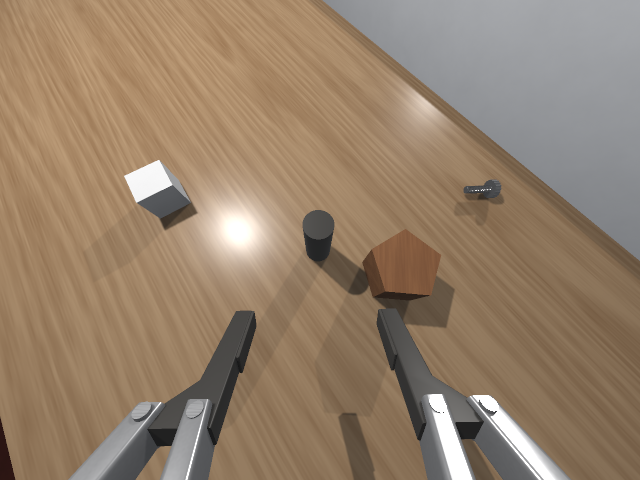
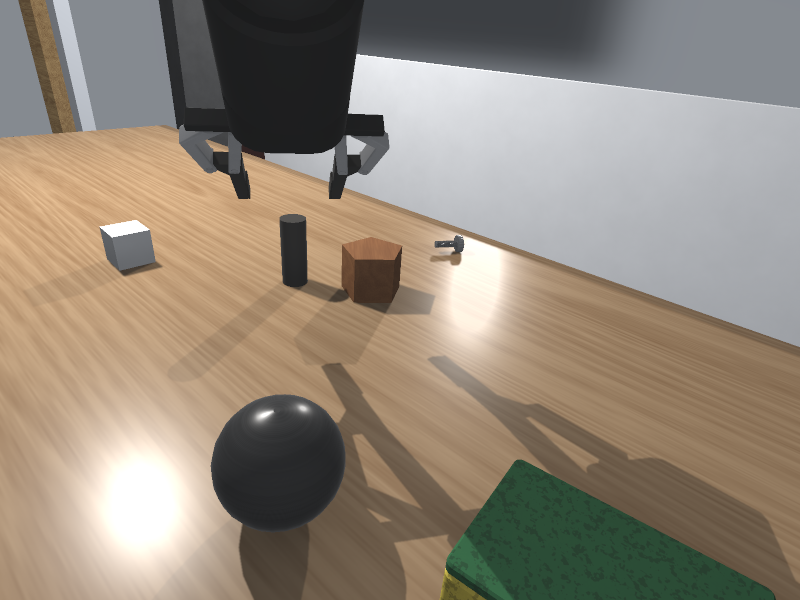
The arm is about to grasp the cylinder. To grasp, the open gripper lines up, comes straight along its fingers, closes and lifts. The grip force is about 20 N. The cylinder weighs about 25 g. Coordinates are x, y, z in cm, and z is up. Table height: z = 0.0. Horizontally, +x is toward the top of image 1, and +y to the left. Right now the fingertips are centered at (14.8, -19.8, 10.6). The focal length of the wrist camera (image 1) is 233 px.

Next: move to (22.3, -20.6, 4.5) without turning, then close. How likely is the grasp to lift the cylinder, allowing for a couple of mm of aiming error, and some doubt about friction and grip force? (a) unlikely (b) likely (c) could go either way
b

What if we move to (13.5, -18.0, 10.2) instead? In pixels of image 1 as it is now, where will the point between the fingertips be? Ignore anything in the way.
(279, 345)

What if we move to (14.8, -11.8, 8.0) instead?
(177, 318)

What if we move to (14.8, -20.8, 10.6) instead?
(339, 317)

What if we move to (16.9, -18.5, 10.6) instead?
(291, 271)

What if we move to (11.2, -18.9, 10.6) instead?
(295, 407)

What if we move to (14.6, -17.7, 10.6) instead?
(273, 322)

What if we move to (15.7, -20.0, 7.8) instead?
(320, 302)

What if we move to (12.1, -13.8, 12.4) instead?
(148, 394)
